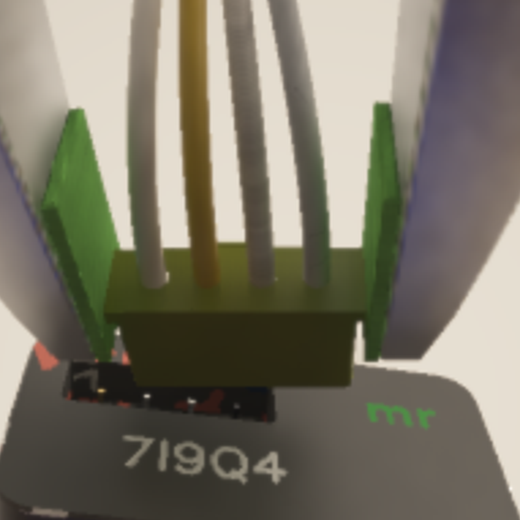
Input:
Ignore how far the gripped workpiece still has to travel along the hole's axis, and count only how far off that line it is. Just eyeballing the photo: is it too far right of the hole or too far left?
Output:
It's too far right.
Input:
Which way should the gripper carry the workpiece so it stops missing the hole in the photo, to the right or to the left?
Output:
It should carry it to the left.
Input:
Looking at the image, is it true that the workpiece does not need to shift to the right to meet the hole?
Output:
Yes
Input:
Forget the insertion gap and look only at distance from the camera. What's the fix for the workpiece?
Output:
Move it toward the camera.
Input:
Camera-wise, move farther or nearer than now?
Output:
Nearer
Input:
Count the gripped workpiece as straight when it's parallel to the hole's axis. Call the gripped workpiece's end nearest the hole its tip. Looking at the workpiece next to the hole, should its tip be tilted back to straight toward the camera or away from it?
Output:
Its tip should be tilted back toward the camera.
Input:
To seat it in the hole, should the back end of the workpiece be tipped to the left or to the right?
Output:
right
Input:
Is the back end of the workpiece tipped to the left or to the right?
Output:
left
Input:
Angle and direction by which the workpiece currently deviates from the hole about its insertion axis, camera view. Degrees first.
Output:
2° clockwise
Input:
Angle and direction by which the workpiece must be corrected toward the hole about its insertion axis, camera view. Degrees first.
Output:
2° counterclockwise
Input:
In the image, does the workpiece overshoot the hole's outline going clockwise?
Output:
Yes.
